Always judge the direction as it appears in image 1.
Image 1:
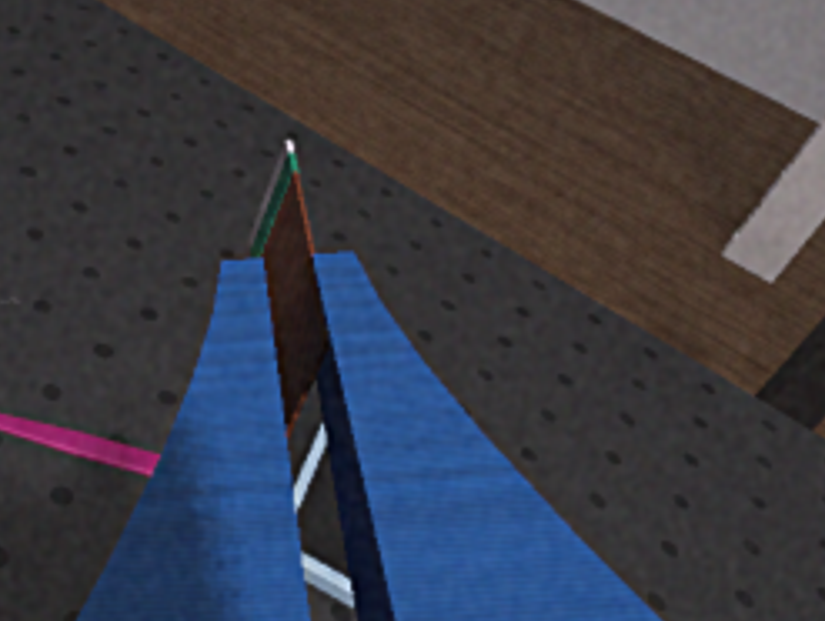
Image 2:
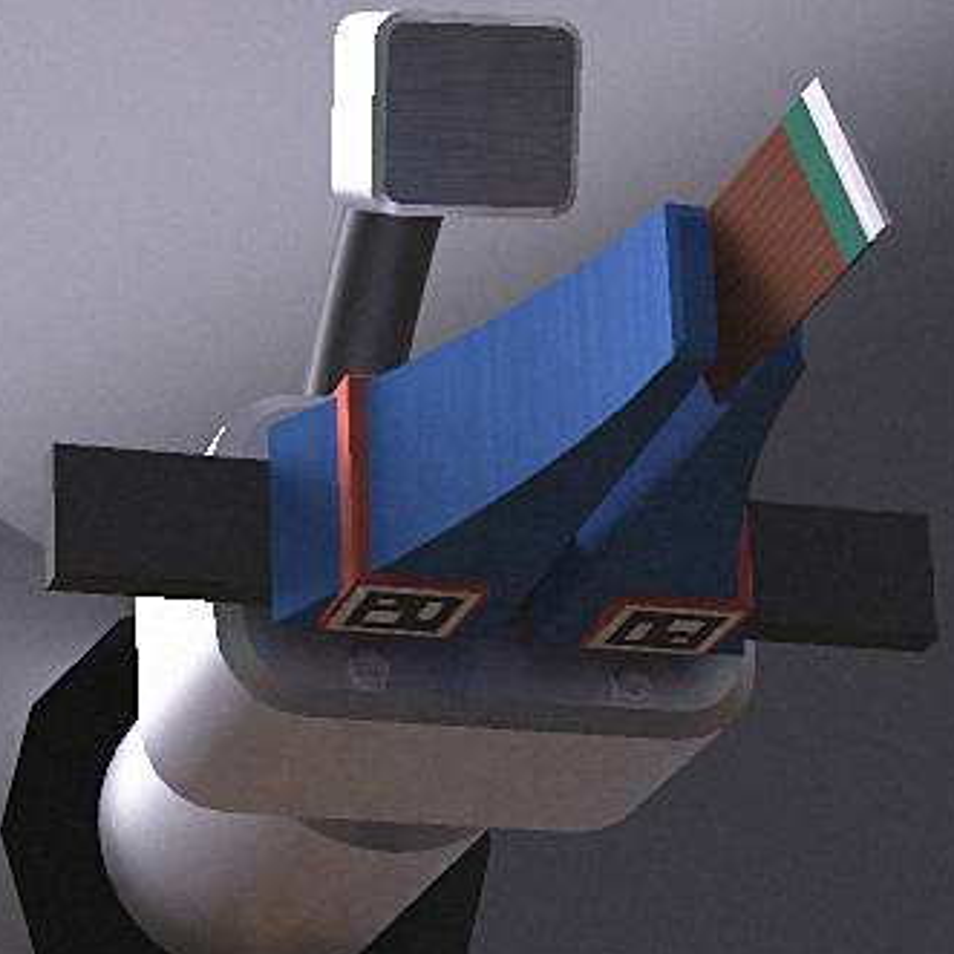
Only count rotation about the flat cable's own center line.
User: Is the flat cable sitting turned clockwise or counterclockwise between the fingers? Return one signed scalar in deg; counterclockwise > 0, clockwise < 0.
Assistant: -22
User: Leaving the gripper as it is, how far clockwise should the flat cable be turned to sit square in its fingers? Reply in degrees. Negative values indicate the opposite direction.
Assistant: -22
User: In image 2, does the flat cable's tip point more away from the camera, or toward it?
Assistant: Toward
